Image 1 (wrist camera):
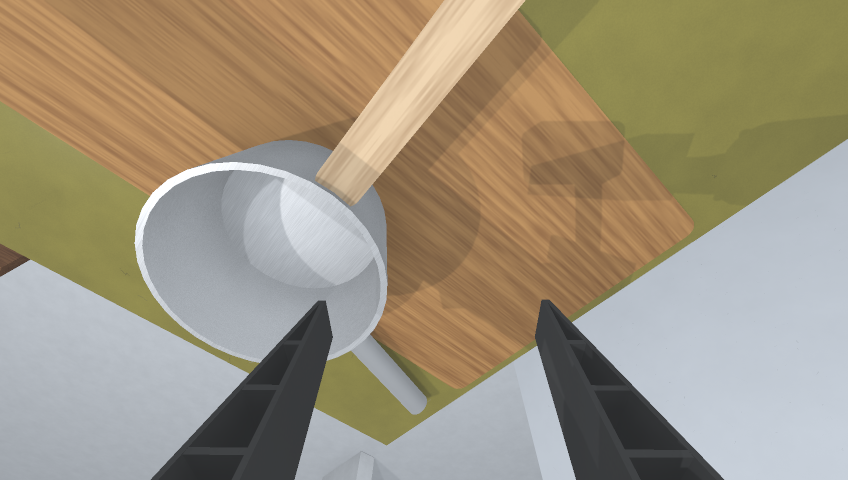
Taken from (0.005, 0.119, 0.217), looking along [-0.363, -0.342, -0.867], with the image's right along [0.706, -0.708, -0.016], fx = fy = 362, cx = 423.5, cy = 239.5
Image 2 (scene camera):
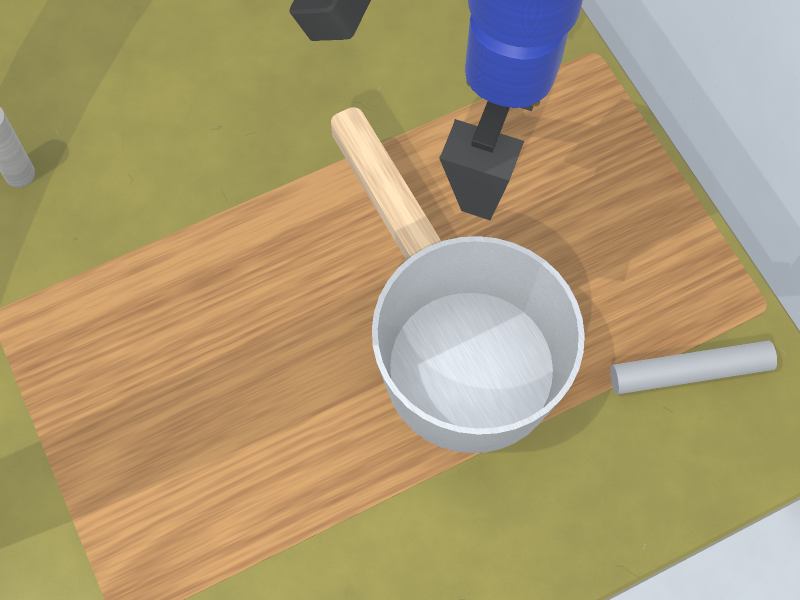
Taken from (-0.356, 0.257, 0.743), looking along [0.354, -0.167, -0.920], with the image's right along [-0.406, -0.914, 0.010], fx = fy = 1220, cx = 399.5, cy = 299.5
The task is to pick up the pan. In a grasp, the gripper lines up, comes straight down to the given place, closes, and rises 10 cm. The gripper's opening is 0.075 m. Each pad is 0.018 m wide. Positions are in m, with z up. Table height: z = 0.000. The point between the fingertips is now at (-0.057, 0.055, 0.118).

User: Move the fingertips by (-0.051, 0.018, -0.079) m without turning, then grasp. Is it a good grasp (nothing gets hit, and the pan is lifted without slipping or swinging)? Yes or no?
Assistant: Yes

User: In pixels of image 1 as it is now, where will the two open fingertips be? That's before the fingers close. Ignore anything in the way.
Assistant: (284, 256) and (412, 255)
